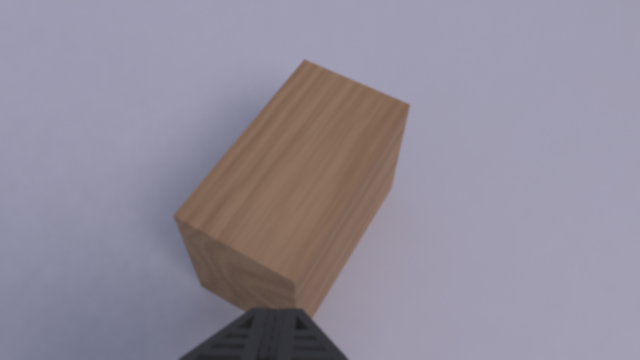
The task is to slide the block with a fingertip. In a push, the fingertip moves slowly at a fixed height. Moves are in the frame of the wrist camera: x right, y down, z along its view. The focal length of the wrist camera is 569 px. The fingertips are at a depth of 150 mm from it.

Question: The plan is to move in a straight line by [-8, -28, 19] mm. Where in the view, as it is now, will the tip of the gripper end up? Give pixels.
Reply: [256, 212]

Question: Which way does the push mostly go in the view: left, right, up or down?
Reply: up

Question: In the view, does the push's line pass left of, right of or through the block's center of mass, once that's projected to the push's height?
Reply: Left of it

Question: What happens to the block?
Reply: It slides, and turns clockwise by about 10° (seen from above).

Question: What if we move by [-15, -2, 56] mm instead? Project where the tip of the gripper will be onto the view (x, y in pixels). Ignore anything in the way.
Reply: [246, 278]

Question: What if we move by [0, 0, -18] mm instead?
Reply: [271, 343]

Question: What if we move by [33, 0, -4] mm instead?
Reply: [404, 325]
